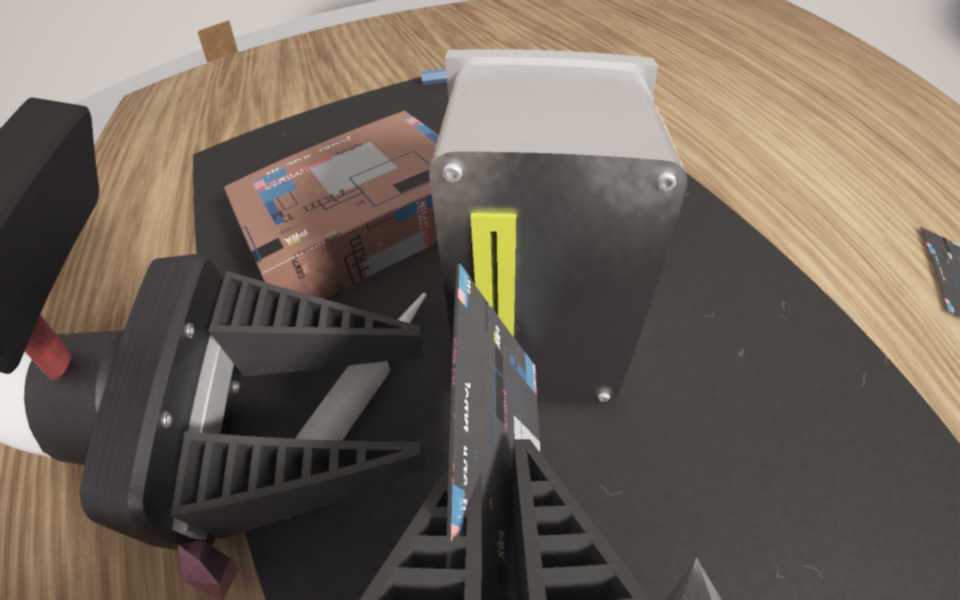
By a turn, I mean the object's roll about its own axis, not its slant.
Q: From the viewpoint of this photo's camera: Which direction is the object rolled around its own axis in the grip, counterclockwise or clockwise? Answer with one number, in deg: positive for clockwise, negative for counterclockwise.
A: -25.2
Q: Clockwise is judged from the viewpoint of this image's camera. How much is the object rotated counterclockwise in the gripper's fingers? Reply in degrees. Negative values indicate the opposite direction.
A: 25.2
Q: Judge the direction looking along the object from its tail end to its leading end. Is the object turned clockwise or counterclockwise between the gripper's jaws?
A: counterclockwise
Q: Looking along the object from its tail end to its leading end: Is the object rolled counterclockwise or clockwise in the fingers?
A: counterclockwise
